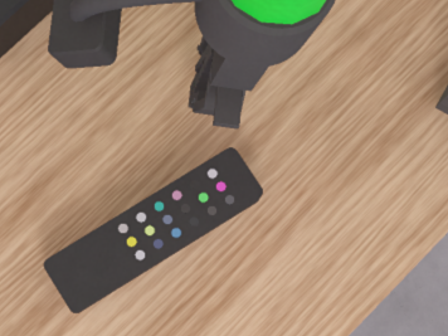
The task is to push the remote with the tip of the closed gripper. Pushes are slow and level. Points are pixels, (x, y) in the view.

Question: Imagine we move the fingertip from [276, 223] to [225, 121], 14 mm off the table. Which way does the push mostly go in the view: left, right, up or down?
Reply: up

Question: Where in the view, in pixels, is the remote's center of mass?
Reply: [153, 230]

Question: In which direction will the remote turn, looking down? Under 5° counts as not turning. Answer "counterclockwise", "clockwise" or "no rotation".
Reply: counterclockwise
